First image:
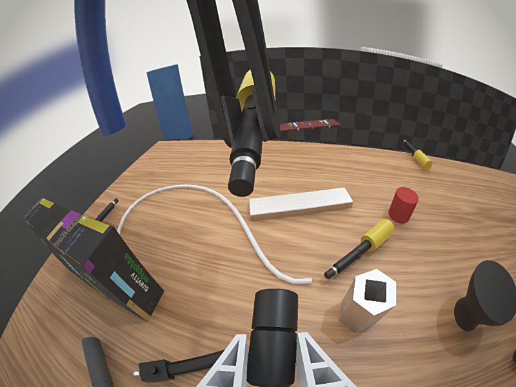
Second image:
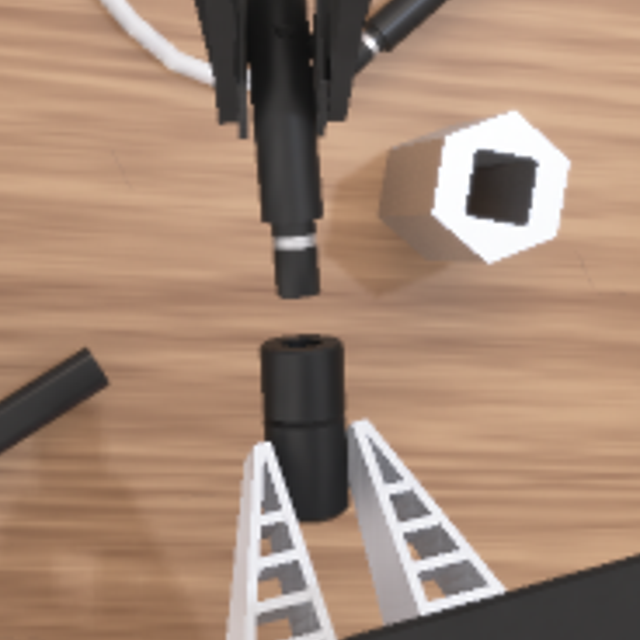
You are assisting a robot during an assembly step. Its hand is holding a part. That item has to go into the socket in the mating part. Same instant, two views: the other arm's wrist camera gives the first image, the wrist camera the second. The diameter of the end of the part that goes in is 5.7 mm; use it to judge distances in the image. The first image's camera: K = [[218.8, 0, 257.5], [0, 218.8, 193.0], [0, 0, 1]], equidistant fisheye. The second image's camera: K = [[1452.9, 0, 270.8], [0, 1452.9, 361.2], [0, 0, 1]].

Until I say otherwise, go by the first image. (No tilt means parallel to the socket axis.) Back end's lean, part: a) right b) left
b
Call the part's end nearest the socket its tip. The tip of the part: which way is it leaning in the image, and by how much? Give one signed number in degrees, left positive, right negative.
-2.0°
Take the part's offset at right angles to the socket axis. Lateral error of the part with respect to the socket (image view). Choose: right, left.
Left
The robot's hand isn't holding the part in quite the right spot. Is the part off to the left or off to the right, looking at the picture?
It's off to the left.
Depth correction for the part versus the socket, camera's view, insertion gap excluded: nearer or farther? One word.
farther
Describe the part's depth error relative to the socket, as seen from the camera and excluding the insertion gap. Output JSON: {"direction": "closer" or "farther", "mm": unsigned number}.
{"direction": "closer", "mm": 29.4}
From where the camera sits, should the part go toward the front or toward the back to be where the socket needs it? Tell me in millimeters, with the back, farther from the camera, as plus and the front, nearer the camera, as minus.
+29.4 mm
